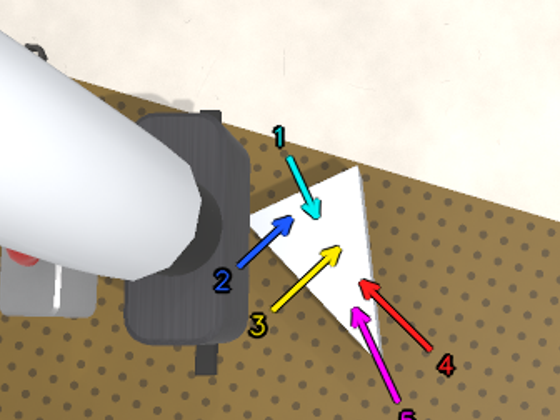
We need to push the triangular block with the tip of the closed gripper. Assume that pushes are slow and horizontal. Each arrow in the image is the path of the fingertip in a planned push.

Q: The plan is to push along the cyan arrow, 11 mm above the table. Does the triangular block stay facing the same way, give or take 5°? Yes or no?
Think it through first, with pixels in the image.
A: The push goes from (289, 158) to (316, 215).
In the image, it goes mostly down.
The center of mass is at (330, 252).
The push's line passes through the center of mass.
Pushing down, through the center of mass, slides it with almost no turn.
Answer: Yes
